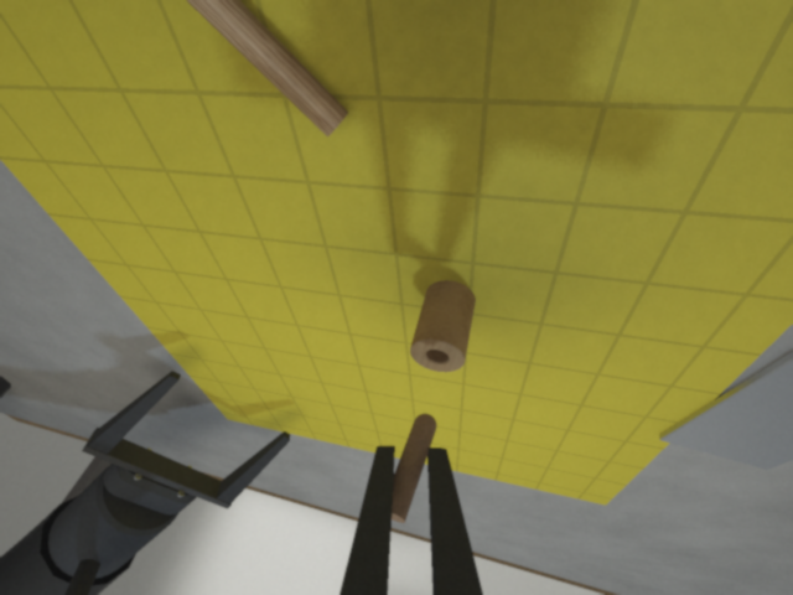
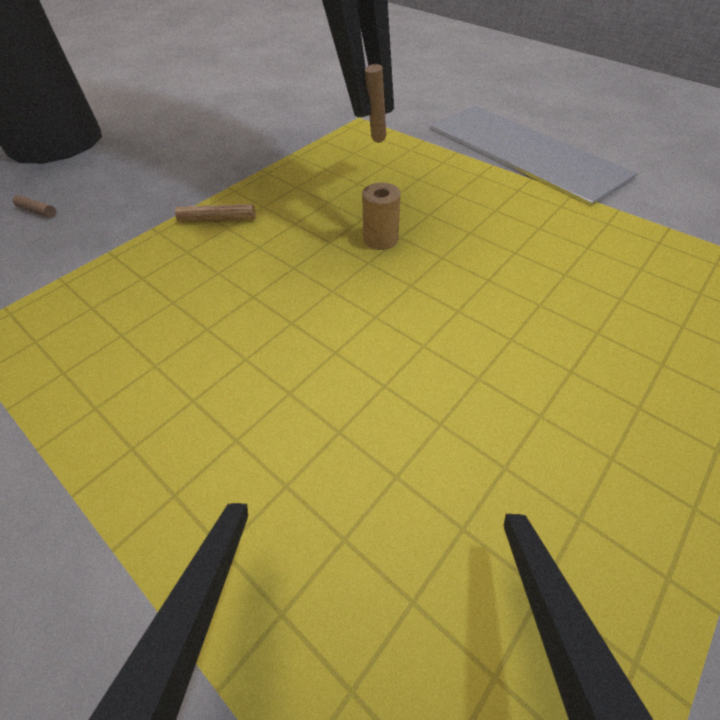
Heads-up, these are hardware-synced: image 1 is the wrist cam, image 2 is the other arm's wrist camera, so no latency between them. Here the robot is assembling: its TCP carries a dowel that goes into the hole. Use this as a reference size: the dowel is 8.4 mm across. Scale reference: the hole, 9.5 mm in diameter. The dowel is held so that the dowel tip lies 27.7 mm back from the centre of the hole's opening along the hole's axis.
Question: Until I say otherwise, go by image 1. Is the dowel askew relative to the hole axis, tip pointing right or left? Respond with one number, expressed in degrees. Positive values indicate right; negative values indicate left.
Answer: 7
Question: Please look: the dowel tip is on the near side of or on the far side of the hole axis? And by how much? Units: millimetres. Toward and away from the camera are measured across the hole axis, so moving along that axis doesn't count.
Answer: Near side, 4 mm
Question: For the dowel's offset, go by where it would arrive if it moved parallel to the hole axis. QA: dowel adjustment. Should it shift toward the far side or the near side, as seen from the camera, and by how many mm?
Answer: Far side, 4 mm
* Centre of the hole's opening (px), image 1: (436, 357)
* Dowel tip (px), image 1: (428, 415)
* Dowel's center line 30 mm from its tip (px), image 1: (399, 498)
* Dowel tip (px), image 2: (379, 141)
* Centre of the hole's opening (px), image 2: (381, 192)
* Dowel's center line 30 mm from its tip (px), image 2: (374, 81)
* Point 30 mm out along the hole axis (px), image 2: (382, 140)
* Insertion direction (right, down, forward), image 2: [0.02, 0.61, 0.79]
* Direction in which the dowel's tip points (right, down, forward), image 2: [0.11, 0.54, 0.83]
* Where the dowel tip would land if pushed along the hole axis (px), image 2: (378, 188)
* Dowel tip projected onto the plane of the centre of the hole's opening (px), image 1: (442, 352)
